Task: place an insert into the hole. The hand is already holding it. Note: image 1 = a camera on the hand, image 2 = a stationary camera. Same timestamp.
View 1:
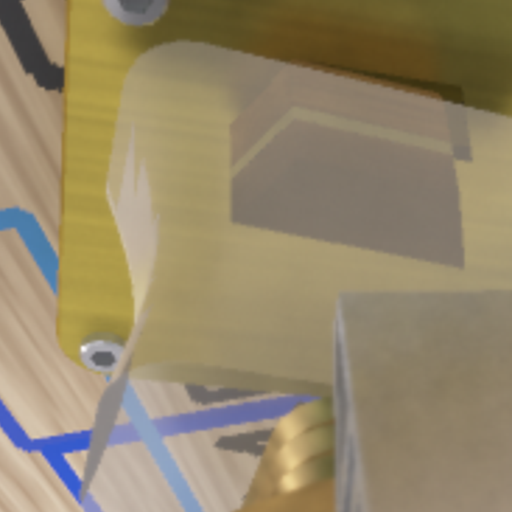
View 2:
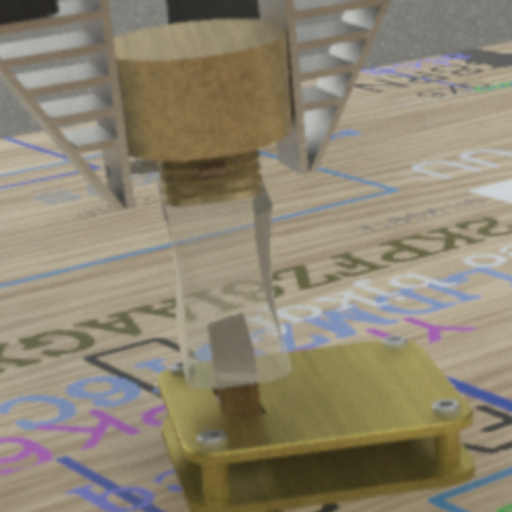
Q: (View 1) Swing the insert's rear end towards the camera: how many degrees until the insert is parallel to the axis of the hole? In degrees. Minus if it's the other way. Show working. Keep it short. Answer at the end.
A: Tip at (354, 110)
20 mm back along its center line: (370, 262)
If it were straight, that would be at (370, 271)
The difference has a component of 8.6 px closer to the camera
At about 8.73 px/mm, that's 8.6 / 8.73 = 1.0 mm
Its rear end leans asin(1.0 / 20) = 3° that way, so its tip points farther from the camera
Final answer: -3
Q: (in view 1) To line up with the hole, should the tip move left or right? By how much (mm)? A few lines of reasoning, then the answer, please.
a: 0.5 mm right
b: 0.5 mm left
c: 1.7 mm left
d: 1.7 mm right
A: Tip at (354, 110), hole at (372, 110)
Gap along the axis ≈ 0.4 mm
Pushed straight in, it lands at (353, 106)
Its miss has a component of 18.4 px left
Scale that way ≈ 10.9 px/mm
Offset = 18.4 / 10.9 = 1.7 mm
Final answer: d
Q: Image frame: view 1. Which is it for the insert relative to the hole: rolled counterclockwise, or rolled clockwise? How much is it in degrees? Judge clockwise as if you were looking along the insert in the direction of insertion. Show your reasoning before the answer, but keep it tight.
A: Across its tip, its midline runs from (251, 85) to (452, 132)
Matched to the hole, that would run from (249, 92) to (455, 126)
So it's rolled about 4° clockwise
Final answer: Clockwise, 4°
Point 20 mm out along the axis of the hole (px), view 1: (390, 271)
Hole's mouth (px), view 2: (236, 396)
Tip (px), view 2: (237, 398)
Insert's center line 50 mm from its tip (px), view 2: (207, 153)
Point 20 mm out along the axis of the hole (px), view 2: (229, 301)
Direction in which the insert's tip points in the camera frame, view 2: [0.08, 0.93, 0.36]
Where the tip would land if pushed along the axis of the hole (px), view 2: (237, 400)
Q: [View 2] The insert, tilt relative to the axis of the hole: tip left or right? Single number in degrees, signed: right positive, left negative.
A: +3
